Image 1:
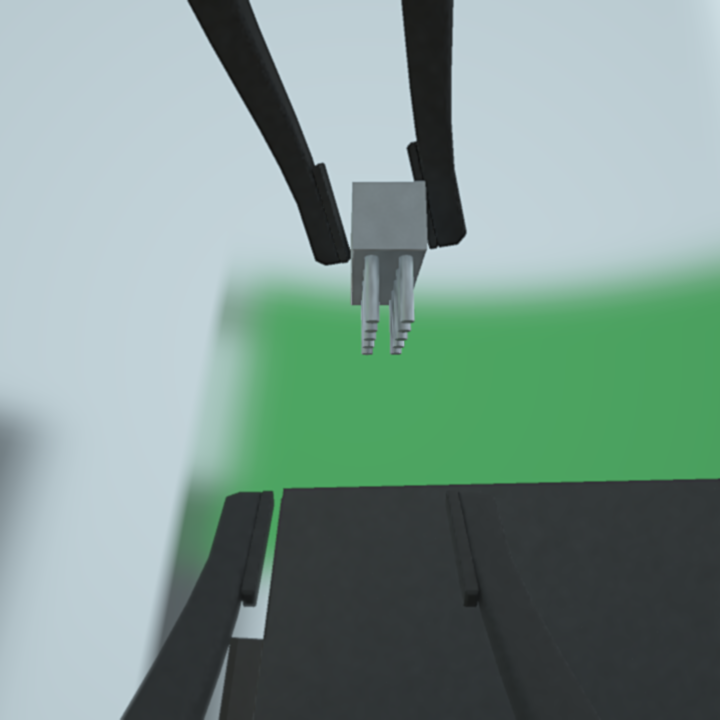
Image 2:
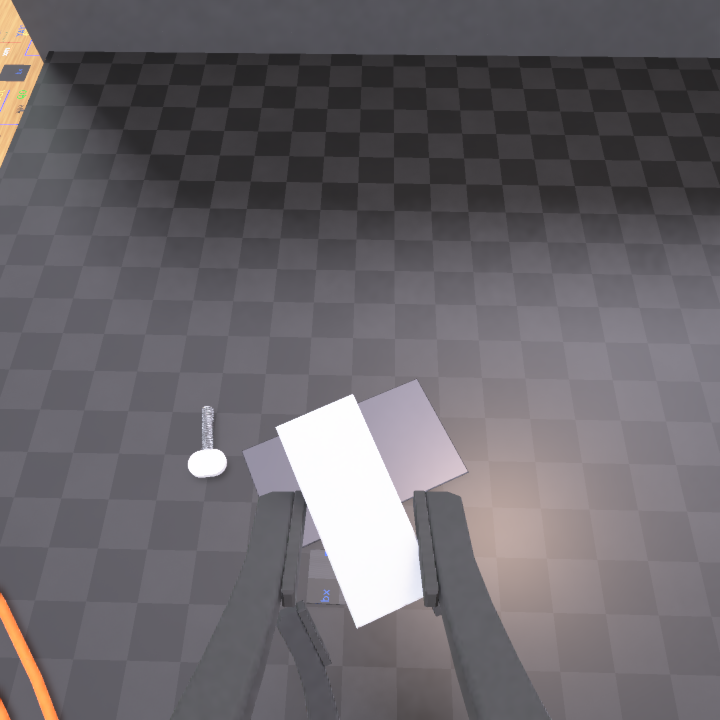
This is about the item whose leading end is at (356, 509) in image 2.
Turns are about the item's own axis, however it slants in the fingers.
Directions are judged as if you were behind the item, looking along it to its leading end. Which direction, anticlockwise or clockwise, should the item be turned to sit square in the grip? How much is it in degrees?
Clockwise, 24 deg
